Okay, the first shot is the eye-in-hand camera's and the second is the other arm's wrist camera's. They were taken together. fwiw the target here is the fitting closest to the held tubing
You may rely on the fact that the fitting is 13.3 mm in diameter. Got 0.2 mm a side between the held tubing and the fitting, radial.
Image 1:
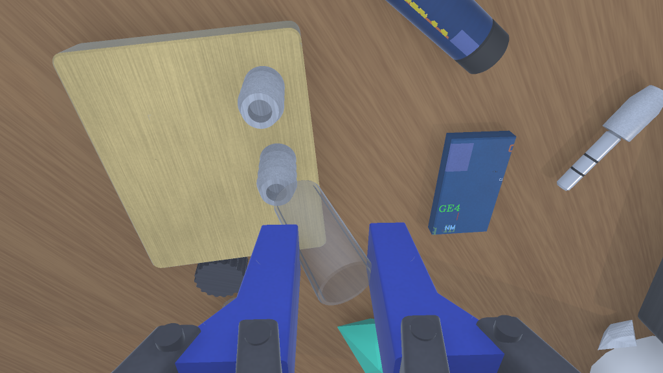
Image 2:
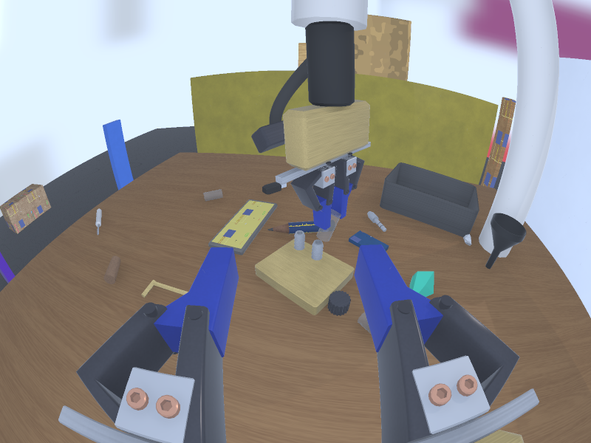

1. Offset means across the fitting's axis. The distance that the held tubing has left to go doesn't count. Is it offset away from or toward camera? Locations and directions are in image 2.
Away
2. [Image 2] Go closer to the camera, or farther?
Closer.
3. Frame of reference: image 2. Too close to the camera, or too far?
Too far.
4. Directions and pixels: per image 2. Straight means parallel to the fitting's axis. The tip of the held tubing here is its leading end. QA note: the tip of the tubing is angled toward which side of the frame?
Left
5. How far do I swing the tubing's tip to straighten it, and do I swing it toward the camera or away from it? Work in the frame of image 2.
11°, away from the camera
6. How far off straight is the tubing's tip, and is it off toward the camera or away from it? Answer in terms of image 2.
11°, toward the camera
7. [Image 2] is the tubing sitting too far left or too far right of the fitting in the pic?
too far right
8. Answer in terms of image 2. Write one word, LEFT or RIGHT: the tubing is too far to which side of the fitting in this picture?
RIGHT
